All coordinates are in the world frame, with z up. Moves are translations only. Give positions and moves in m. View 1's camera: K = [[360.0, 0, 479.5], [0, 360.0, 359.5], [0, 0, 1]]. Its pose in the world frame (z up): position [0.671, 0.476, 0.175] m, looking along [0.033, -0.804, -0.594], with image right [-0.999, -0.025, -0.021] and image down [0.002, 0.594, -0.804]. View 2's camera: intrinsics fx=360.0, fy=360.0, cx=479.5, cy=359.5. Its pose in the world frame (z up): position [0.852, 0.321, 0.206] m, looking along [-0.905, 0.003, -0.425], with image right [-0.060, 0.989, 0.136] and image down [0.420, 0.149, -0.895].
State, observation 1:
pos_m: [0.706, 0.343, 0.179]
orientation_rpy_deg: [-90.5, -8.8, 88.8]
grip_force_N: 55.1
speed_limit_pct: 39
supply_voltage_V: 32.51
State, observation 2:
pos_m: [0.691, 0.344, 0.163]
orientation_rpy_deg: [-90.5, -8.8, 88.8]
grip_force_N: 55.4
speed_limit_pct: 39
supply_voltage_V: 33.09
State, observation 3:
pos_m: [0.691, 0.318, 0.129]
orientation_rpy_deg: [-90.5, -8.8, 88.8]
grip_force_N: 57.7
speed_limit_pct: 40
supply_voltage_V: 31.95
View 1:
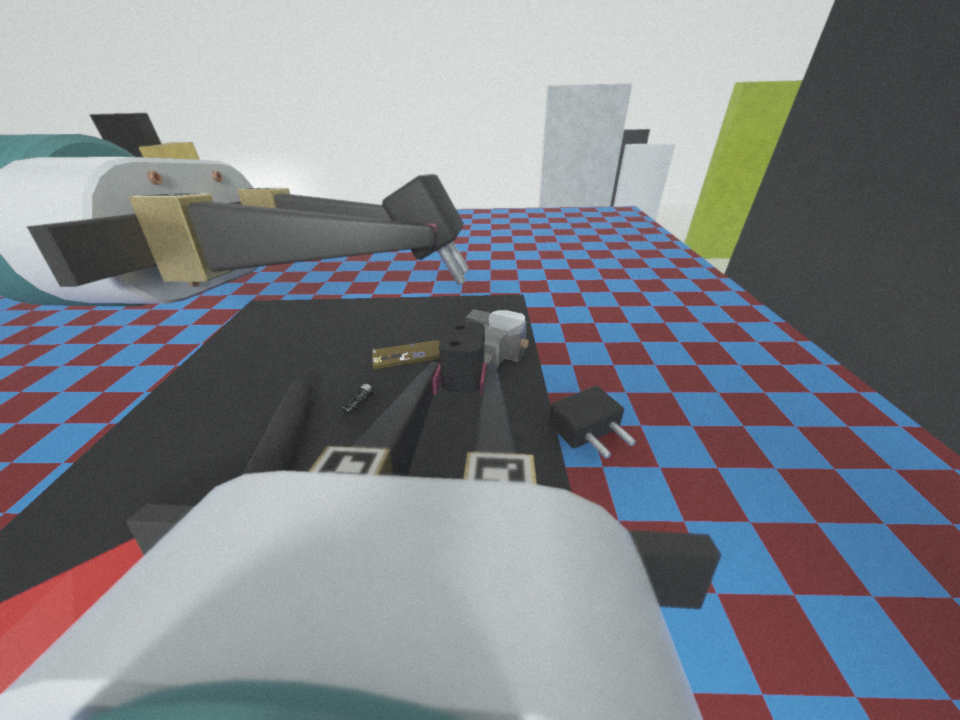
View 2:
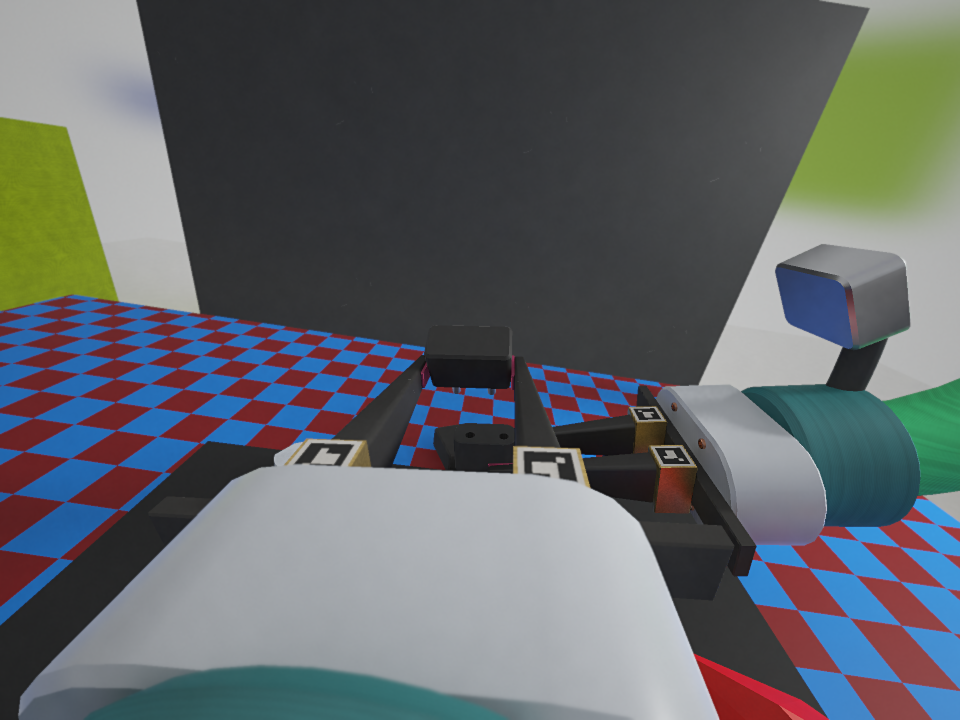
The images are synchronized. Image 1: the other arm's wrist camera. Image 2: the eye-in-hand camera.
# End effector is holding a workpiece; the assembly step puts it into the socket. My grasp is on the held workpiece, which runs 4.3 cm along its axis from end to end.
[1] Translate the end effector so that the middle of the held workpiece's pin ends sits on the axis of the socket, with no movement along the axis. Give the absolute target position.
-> [0.694, 0.324, 0.130]
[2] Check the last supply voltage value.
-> 31.95 V
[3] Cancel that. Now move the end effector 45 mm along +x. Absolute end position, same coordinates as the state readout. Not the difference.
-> [0.736, 0.318, 0.129]
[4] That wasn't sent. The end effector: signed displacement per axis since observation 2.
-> [0.000, -0.026, -0.034]
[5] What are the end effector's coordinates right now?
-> [0.691, 0.318, 0.129]
